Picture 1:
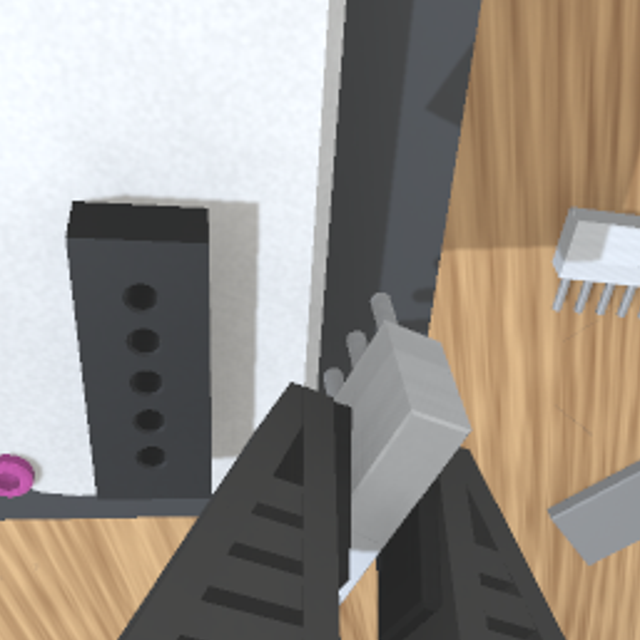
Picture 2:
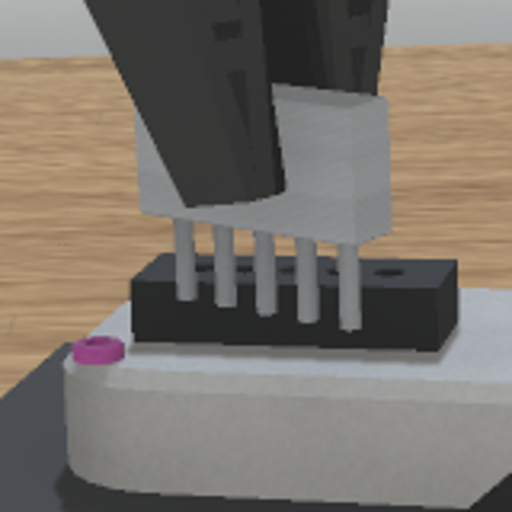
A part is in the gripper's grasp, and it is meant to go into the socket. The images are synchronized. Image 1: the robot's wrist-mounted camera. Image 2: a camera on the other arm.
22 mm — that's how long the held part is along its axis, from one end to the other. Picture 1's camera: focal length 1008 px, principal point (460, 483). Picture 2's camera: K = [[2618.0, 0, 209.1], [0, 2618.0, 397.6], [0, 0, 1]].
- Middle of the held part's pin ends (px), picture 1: (333, 375)
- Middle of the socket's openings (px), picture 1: (147, 383)
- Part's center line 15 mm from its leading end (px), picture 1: (354, 471)
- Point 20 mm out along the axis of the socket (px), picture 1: (138, 522)
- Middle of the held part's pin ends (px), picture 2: (267, 312)
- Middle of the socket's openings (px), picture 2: (294, 270)
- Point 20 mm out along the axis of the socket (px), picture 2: (288, 82)
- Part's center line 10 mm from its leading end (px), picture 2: (262, 214)
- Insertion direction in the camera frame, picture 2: [0.04, 0.96, 0.28]
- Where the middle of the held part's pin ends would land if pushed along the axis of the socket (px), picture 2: (267, 315)
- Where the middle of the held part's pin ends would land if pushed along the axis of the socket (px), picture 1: (332, 373)

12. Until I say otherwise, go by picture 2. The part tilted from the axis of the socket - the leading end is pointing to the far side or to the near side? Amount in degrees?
2° to the far side

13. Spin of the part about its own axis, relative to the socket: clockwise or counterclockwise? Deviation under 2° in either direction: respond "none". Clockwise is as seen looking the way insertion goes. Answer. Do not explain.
Clockwise

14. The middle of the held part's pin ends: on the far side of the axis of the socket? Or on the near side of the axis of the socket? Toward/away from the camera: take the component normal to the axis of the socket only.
Near side

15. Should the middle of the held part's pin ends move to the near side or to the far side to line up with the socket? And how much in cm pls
1.85 cm to the far side

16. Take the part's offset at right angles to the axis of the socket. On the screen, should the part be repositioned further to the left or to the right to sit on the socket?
It should be repositioned further to the right.

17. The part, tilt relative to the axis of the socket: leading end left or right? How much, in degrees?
1° right
